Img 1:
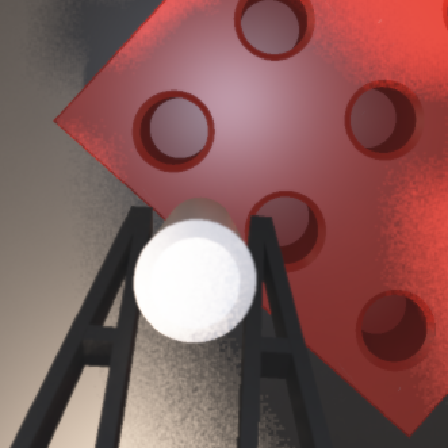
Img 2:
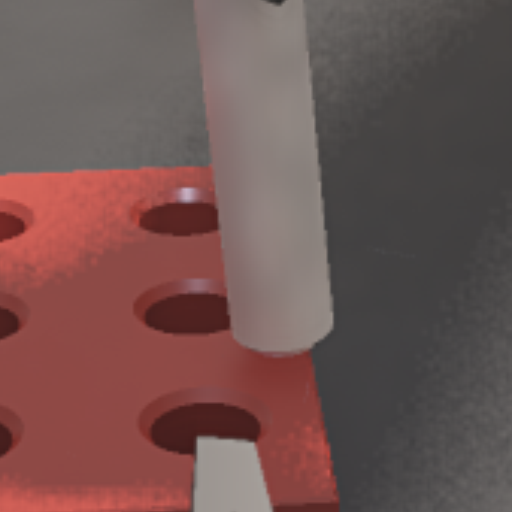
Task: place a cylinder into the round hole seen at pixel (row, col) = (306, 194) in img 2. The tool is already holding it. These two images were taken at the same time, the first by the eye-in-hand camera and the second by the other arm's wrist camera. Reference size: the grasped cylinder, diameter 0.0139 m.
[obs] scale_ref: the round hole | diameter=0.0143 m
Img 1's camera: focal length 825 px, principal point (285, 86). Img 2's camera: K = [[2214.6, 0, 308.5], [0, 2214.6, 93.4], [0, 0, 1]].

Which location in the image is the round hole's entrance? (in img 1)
(285, 231)
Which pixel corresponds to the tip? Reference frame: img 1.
(199, 230)
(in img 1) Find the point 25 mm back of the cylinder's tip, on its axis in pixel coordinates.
(198, 240)
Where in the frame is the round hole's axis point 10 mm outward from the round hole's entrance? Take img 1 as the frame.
(288, 239)
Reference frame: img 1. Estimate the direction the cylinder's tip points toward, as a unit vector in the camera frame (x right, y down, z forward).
[-0.10, 0.10, 0.99]
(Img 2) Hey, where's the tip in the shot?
(283, 337)
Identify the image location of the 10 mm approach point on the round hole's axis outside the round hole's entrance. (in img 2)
(192, 242)
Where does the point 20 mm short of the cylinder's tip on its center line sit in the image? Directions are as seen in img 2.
(270, 206)
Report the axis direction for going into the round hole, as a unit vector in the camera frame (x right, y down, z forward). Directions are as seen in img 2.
[0.01, 0.93, 0.37]
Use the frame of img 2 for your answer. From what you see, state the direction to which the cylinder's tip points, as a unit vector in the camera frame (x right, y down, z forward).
[0.08, 0.91, 0.41]
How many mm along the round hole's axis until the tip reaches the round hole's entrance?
1.7 mm
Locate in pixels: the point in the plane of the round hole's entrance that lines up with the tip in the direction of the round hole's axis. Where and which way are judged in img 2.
(283, 348)
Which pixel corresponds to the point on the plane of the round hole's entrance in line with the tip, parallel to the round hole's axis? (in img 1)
(199, 229)
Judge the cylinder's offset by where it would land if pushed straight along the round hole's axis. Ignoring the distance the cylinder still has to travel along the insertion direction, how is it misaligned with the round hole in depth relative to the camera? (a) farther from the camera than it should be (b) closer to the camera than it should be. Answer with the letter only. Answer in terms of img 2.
b
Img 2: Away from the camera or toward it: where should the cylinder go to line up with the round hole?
Away from it
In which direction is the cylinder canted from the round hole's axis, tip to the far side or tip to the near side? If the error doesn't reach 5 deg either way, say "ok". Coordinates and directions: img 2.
ok
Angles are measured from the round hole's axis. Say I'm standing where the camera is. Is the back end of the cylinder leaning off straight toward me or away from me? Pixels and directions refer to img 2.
Toward
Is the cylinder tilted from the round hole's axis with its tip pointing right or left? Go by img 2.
Right
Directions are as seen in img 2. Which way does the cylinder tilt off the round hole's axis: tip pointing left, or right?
Right
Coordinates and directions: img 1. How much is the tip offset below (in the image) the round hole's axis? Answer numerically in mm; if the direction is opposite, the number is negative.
-0.7
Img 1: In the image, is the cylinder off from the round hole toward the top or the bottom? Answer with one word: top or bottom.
top
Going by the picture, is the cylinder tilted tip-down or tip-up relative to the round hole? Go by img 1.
tip-down
